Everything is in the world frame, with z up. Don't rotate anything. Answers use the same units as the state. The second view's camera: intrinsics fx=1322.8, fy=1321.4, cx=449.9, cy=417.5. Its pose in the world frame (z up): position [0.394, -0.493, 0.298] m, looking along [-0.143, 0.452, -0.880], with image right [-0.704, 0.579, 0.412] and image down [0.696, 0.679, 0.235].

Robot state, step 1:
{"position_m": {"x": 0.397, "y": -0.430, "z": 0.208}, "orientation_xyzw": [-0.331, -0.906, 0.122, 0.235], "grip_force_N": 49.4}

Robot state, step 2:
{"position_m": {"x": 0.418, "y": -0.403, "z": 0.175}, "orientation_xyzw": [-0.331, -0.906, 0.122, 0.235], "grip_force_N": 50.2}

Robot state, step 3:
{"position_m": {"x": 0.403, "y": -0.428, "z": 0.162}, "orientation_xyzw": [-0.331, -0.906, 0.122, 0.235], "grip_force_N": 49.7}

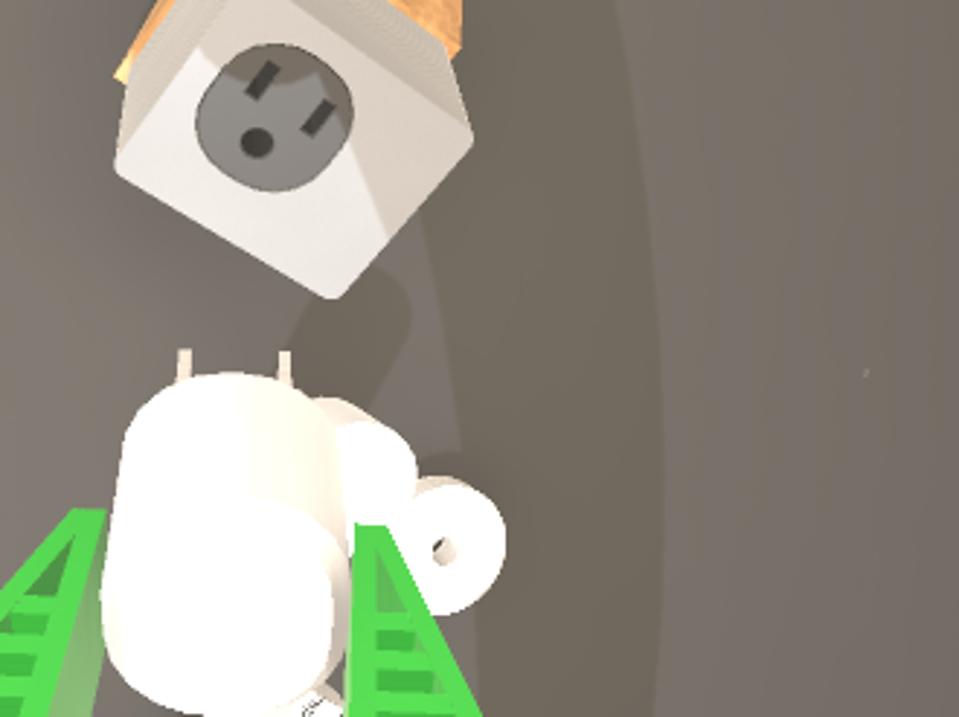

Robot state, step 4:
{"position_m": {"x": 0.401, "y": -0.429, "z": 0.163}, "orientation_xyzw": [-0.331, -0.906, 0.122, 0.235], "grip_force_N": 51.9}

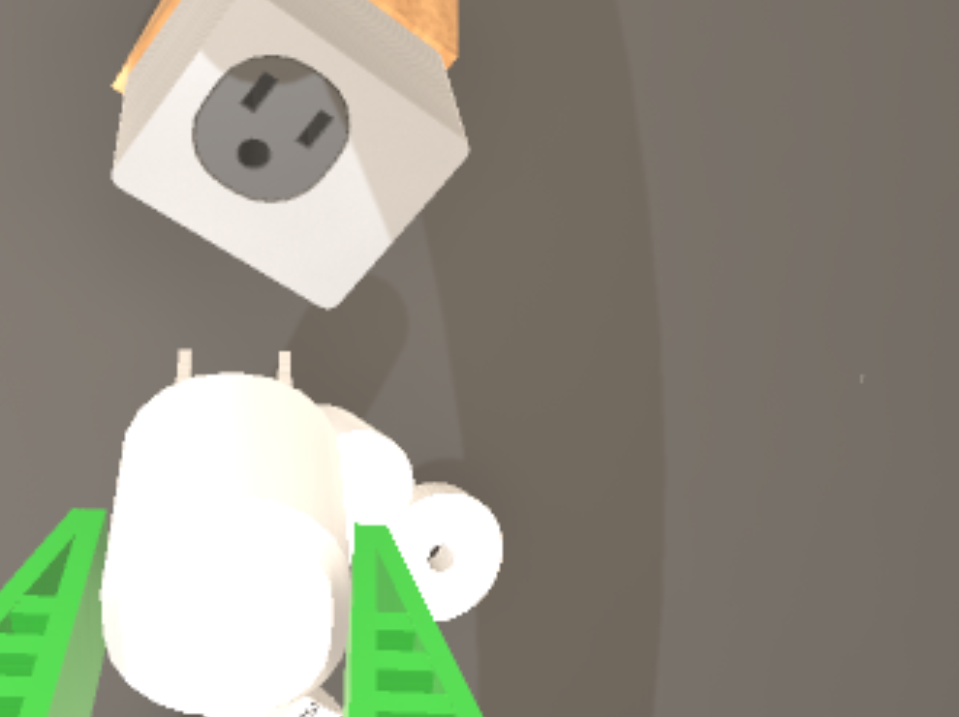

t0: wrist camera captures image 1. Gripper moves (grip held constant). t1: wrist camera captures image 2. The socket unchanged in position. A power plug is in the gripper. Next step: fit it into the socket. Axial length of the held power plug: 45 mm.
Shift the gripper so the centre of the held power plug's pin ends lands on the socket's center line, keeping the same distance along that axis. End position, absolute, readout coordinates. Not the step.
{"x": 0.398, "y": -0.421, "z": 0.163}
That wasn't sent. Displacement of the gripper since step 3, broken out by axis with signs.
{"x": -0.002, "y": -0.001, "z": 0.001}
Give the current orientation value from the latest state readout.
[-0.331, -0.906, 0.122, 0.235]
